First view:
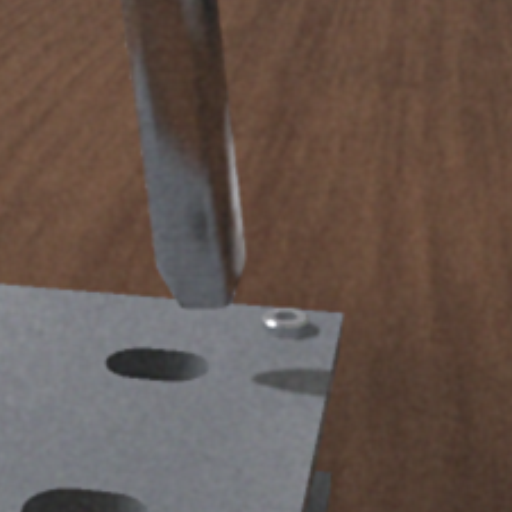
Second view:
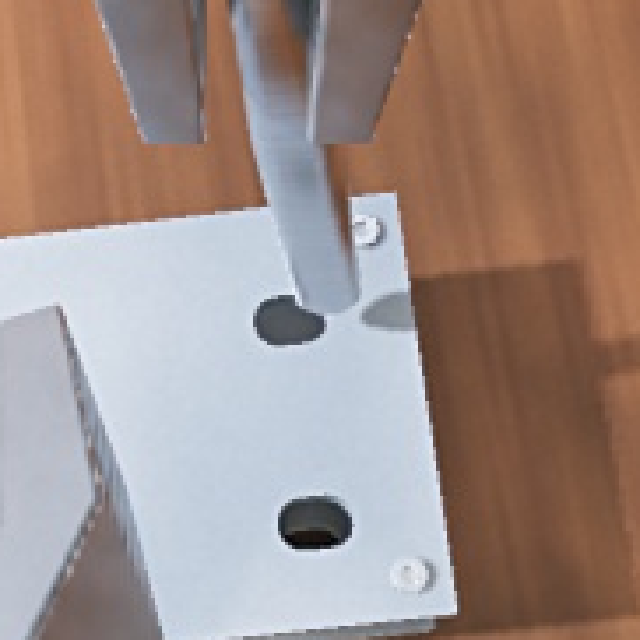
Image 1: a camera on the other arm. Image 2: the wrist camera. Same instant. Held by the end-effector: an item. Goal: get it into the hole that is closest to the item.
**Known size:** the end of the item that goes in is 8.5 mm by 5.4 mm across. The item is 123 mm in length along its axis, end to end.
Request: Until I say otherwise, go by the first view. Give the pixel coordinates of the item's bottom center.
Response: (205, 302)
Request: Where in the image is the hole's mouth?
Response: (157, 364)
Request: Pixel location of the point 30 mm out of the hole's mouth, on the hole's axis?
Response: (160, 54)
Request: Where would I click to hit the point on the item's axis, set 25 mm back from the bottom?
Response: (173, 32)
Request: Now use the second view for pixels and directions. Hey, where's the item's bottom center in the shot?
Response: (330, 302)
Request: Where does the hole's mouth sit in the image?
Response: (290, 319)
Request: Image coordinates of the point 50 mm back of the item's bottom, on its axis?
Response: (284, 78)
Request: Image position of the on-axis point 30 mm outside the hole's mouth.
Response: (297, 214)
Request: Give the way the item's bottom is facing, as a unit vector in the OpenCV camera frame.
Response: [0.18, 0.17, 0.97]
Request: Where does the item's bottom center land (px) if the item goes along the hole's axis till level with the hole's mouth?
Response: (327, 324)
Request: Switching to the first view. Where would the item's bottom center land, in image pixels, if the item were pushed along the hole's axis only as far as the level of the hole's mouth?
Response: (204, 374)
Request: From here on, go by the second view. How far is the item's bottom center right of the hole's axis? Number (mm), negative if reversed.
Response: 5.0
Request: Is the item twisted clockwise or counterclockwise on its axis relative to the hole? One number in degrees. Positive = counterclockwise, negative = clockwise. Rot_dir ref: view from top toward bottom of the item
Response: -7
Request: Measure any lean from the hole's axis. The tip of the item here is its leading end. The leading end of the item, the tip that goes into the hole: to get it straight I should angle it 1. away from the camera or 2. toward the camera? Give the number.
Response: 2
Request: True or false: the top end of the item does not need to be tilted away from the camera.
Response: False
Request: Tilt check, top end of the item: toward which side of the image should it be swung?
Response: Right
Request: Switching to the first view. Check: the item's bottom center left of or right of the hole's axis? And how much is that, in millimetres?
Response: Right, 4.5 mm
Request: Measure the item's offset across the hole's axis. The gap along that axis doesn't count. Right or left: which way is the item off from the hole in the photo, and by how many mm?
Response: Right, 4.5 mm
